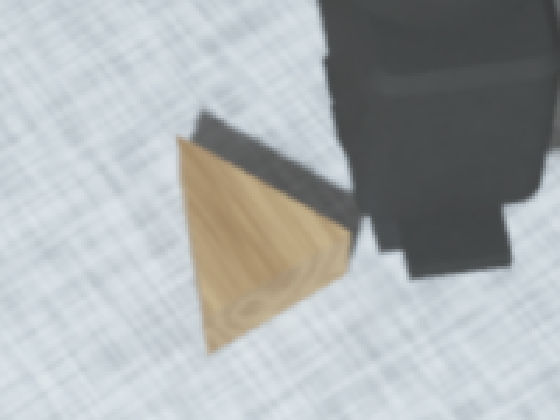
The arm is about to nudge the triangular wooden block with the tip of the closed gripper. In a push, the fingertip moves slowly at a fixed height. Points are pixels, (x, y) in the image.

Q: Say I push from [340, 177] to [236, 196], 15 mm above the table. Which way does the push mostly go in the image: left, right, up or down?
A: left

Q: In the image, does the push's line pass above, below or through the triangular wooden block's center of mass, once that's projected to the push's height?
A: Above it

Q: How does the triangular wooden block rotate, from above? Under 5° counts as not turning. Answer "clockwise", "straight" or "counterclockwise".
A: counterclockwise
